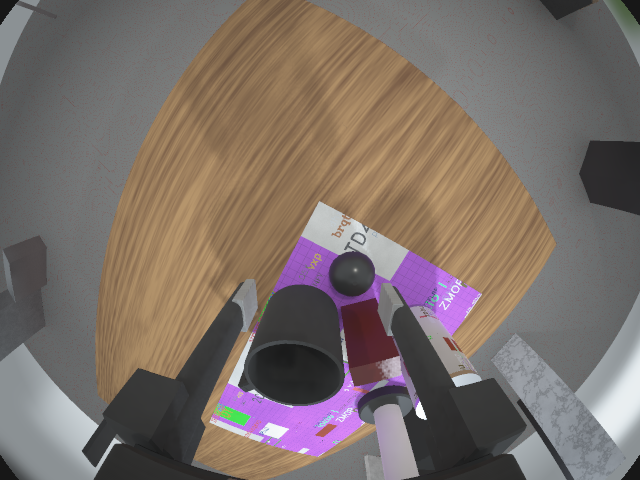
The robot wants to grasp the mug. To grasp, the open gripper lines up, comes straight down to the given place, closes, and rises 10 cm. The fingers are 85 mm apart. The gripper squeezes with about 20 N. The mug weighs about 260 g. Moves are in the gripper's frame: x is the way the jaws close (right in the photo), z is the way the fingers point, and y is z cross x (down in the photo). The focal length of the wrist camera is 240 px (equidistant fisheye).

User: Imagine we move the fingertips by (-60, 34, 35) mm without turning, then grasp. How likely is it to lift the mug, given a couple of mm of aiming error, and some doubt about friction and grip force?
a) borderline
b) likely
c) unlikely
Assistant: c
